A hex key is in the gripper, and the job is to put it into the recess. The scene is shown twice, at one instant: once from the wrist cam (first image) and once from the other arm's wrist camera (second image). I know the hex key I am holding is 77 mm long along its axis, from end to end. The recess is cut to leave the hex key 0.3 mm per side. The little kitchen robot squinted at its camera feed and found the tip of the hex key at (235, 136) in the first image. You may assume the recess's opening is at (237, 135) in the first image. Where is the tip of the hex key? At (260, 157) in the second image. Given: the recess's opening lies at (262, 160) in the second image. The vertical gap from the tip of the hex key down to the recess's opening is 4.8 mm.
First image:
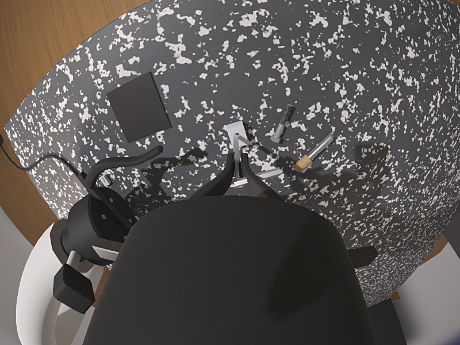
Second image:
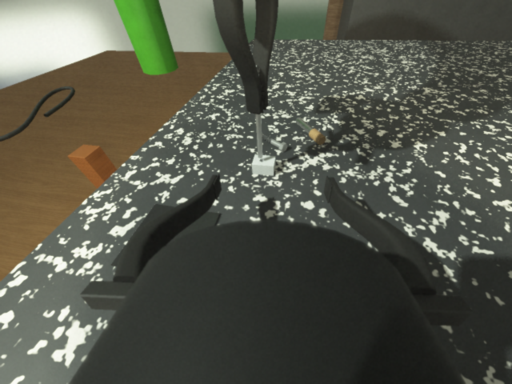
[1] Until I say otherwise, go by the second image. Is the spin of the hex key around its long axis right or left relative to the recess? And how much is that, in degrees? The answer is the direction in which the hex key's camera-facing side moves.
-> Hard to tell from this view: probably between 35° left and 13° right. I'd look again from closer, or from another side.
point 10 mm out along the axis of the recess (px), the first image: (237, 139)
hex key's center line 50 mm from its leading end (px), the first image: (237, 162)
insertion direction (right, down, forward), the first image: [0.00, -0.54, 0.84]
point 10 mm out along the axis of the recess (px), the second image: (261, 151)
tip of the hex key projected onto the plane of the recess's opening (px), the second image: (260, 161)
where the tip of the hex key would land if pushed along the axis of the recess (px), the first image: (235, 134)
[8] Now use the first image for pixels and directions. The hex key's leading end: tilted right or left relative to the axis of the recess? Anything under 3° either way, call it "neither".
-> neither
